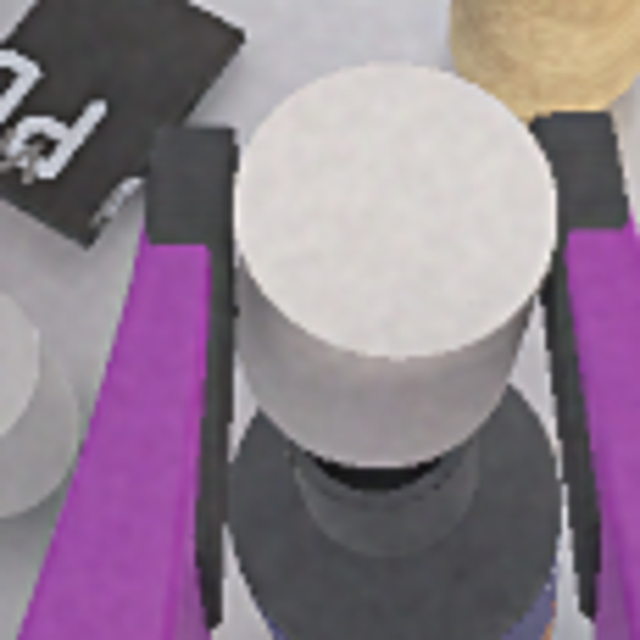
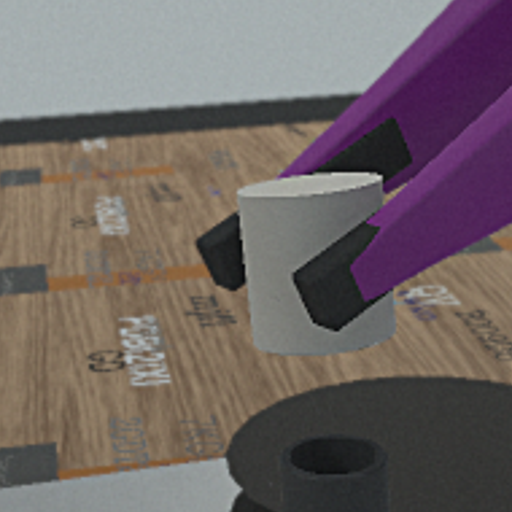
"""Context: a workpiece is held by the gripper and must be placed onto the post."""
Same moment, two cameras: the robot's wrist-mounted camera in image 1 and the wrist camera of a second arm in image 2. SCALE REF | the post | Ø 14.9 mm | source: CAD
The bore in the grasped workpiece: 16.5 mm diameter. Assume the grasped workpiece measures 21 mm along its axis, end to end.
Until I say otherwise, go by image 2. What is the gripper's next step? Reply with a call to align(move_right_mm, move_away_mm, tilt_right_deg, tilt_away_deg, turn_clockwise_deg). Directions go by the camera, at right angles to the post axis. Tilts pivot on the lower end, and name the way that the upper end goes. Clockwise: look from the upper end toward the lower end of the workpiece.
align(0.6, -0.8, 4, -6, 0)
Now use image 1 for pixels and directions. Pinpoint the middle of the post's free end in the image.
(377, 415)
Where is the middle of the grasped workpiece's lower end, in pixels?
(376, 334)
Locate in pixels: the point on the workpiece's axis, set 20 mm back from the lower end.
(395, 211)
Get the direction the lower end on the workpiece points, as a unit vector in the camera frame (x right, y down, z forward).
[-0.05, 0.47, 0.88]
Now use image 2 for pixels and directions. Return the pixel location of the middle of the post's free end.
(333, 455)
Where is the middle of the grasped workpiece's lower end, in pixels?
(324, 337)
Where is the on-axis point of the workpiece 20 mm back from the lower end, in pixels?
(309, 191)
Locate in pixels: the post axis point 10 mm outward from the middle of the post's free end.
(330, 387)
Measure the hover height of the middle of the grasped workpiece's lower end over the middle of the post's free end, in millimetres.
17 mm
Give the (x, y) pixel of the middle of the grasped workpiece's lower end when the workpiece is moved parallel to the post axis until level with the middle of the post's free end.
(328, 453)
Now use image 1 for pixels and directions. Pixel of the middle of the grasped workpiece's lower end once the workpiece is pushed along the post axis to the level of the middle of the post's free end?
(390, 414)
